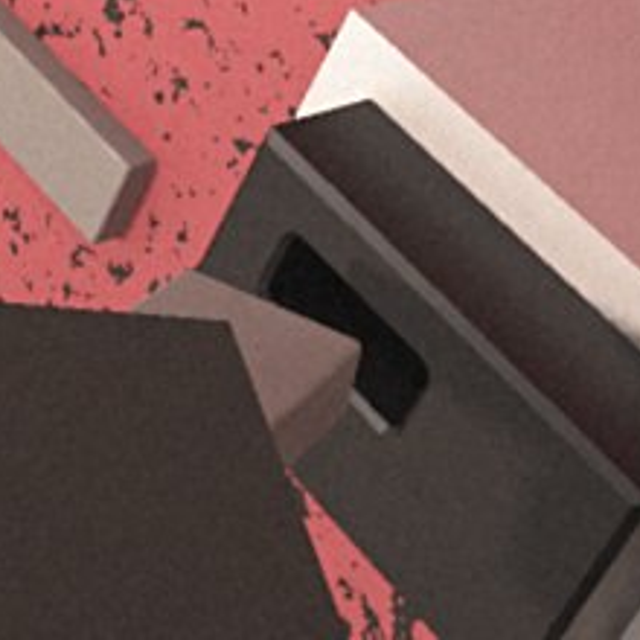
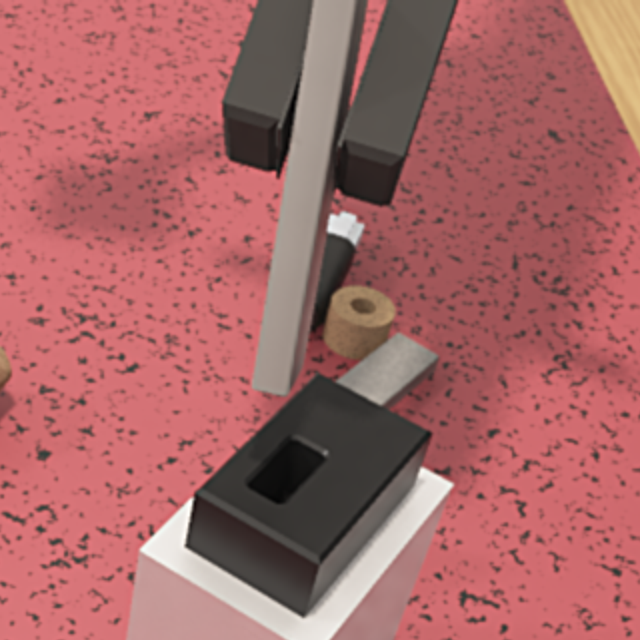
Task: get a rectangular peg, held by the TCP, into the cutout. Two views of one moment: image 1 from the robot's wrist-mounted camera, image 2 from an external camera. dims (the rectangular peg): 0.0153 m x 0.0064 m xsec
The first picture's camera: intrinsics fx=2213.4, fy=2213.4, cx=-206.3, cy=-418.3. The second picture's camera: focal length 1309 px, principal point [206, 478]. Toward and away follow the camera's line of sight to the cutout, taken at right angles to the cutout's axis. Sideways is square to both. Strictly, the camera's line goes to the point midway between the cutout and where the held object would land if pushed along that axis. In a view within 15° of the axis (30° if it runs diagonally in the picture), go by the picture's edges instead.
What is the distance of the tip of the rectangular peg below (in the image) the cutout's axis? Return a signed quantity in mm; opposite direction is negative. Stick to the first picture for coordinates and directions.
-1.6

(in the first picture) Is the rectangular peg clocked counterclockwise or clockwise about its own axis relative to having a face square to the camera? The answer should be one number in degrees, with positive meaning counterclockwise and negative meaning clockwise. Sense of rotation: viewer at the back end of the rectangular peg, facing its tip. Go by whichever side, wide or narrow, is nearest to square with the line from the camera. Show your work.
Across its tip, its midline runs from [177, 301] to [354, 379]
Square to the camera, that would run from [200, 260] to [329, 421]
So it's rolled about 33° counterclockwise
Answer: 33

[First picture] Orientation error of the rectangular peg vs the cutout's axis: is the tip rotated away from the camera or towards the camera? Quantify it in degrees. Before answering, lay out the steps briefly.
Tip at [264, 339]
10 mm back along its center line: [215, 379]
If it were straight, that would be at [179, 371]
The difference has a component of 25.4 px towards the camera
At about 9.12 px/mm, that's 25.4 / 9.12 = 2.8 mm
Its back end leans asin(2.8 / 10) = 16° that way, so its tip points away from the camera
Answer: Away, 16°

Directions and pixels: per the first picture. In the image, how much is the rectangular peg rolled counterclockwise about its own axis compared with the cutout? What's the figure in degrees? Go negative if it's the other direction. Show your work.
Across its tip, its midline runs from [177, 301] to [354, 379]
Matched to the cutout, that would run from [186, 277] to [344, 404]
So it's rolled about 17° counterclockwise
Answer: 17

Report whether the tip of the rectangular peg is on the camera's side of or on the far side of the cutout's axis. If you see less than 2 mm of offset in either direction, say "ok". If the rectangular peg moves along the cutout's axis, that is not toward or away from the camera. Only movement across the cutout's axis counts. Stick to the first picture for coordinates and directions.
Camera's side

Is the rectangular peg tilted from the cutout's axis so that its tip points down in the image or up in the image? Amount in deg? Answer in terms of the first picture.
Up, 9°

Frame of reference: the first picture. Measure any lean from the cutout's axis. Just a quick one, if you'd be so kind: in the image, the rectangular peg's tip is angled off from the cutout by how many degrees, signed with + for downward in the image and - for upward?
-9°
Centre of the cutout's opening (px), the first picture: [340, 332]
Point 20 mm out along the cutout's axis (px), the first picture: [184, 392]
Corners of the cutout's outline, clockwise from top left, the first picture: [291, 232], [428, 373], [390, 435], [258, 294]
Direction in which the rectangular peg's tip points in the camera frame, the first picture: [0.55, -0.02, 0.84]
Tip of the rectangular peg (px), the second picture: [277, 378]
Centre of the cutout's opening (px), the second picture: [287, 468]
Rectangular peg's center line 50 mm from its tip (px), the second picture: [328, 81]
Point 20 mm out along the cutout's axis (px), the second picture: [308, 384]
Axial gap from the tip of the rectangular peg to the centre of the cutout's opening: 16.1 mm
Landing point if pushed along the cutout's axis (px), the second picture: [262, 445]
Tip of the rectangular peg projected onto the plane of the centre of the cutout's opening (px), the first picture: [388, 293]
